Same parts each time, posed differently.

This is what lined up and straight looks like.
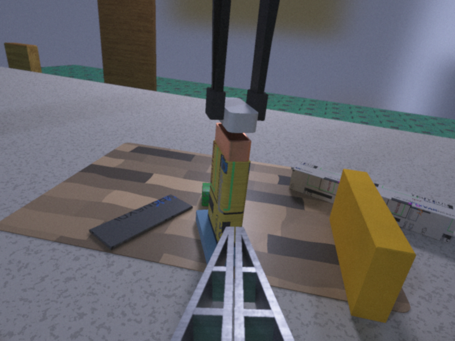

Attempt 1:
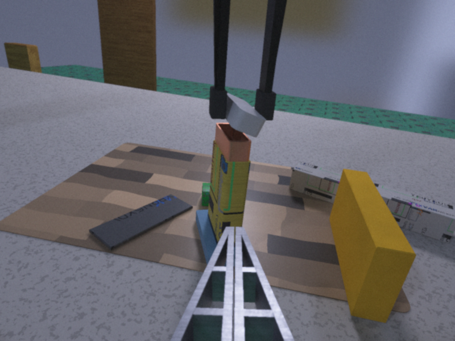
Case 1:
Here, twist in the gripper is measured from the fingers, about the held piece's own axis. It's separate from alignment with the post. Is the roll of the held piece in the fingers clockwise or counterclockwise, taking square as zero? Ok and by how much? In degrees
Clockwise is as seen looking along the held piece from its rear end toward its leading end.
6.4 deg counterclockwise
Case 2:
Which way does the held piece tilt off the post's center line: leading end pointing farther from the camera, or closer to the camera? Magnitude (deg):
3.6 deg closer
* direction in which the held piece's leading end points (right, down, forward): [-0.43, 0.84, 0.34]

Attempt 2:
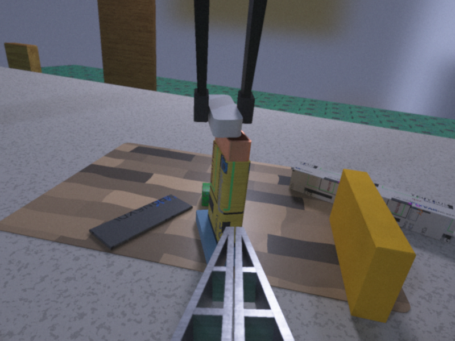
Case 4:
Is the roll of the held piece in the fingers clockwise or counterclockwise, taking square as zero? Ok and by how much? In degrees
6.4 deg counterclockwise
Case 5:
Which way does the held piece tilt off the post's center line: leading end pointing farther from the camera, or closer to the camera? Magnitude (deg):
8.1 deg farther
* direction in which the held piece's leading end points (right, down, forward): [-0.07, 0.84, 0.54]
